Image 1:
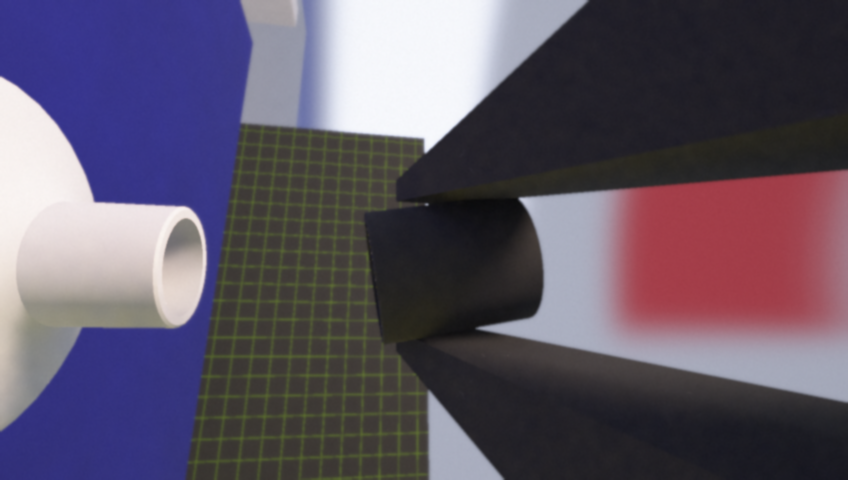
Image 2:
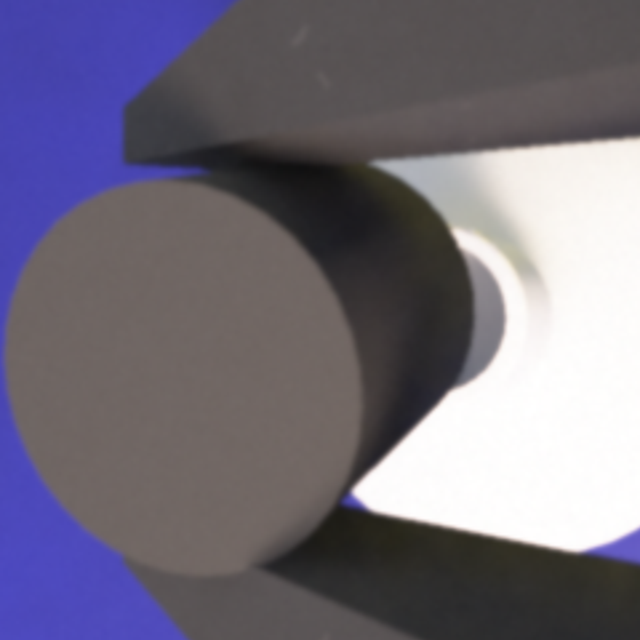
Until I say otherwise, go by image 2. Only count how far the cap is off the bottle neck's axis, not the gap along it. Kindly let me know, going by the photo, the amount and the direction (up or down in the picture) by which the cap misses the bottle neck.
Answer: Up, 1.1 mm
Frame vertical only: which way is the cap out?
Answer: Toward the top
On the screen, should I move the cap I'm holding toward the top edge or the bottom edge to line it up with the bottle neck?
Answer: bottom
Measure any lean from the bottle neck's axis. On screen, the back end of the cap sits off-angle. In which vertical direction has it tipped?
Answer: Down
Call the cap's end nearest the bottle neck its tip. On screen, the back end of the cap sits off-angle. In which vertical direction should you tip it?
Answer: Up
